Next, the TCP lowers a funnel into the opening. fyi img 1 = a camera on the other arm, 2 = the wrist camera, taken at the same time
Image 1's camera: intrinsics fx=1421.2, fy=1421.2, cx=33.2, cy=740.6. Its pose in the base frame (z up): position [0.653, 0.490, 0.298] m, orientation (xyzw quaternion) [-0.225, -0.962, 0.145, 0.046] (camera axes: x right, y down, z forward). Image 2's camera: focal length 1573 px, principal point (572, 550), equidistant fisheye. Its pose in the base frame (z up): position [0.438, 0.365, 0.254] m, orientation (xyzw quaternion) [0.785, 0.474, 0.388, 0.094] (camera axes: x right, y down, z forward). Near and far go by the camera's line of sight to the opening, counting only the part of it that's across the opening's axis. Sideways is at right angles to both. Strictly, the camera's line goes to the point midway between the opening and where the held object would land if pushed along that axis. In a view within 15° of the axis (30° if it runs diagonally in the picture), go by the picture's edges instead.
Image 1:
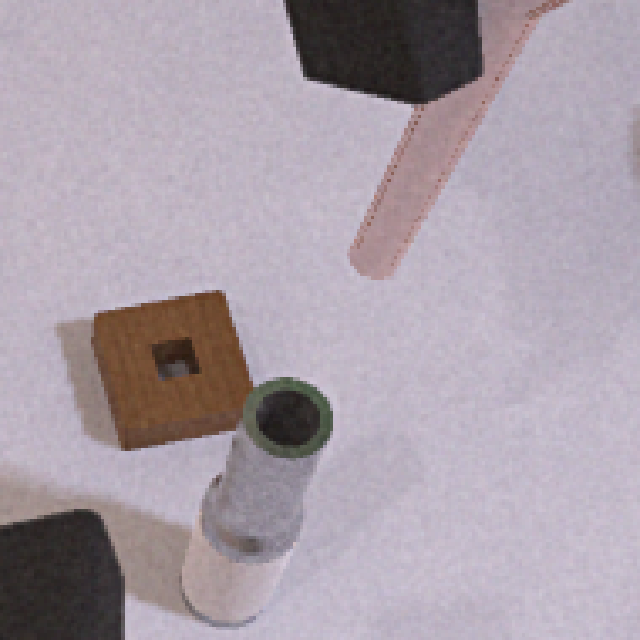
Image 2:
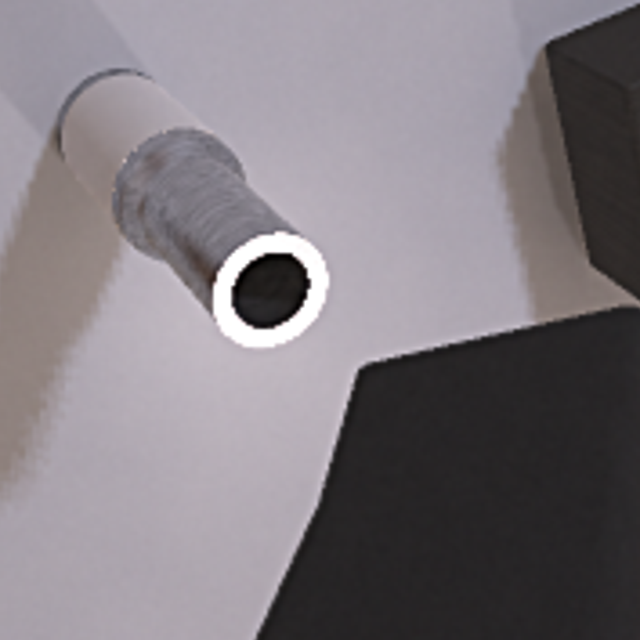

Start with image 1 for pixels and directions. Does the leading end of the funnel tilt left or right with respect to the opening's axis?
left

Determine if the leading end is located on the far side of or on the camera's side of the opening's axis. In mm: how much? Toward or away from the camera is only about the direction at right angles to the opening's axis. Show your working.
Image 1: leading end at (372, 260), opening at (288, 417)
Image 2: leading end at (473, 446), opening at (270, 290)
Let g be the gap along the axis, d the offset away from image 1's camera, and s the offset to the right in image 1
s ≈ 3.4 mm
In image 1 it looks 24.5 mm out along the axis: 0.53 g + 0.85 d - 0.01 s = 24.5
In image 2 it looks 27.7 mm out along the axis: 0.54 g - 0.76 d - 0.37 s = 27.7
Solving: g = 50.2 mm, d = -2.4 mm
So: 2.4 mm to the camera's side

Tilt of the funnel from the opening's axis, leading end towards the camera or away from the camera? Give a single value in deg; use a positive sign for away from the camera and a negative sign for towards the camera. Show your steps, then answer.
Leading end at (372, 260)
30 mm back along its center line: (462, 86)
If it were straight, that would be at (432, 110)
The difference has a component of 36.2 px away from the camera
At about 6.46 px/mm, that's 36.2 / 6.46 = 5.6 mm
Its back end leans asin(5.6 / 30) = 11° that way, so its leading end points towards the camera
So: -11
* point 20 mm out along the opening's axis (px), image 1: (311, 355)
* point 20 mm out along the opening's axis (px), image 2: (330, 353)
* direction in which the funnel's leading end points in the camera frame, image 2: [-0.41, -0.41, 0.82]
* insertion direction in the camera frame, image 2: [-0.52, -0.52, 0.68]
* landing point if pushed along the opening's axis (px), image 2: (296, 272)
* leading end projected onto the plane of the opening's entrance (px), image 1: (301, 436)
